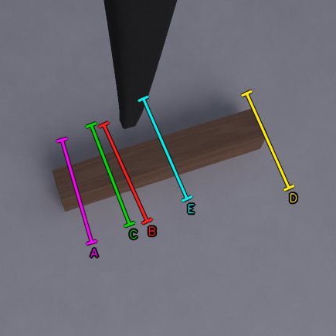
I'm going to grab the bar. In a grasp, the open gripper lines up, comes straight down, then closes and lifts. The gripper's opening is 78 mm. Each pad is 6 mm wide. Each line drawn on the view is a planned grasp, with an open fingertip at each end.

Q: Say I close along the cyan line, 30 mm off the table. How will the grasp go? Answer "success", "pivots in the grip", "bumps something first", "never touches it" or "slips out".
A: never touches it
